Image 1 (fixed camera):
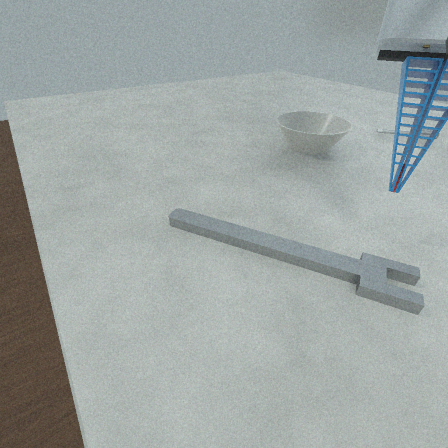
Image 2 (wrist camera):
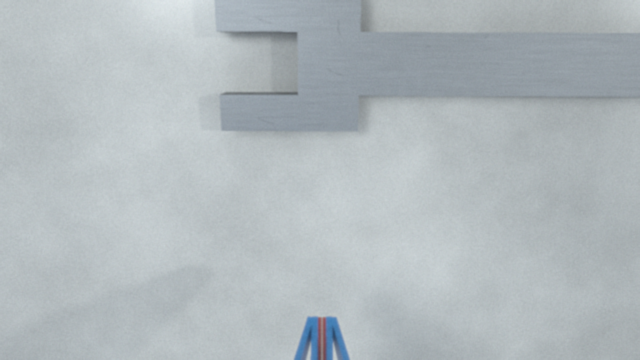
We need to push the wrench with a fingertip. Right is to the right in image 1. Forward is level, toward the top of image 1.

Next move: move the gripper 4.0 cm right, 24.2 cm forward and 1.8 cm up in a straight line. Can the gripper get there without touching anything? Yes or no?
Yes
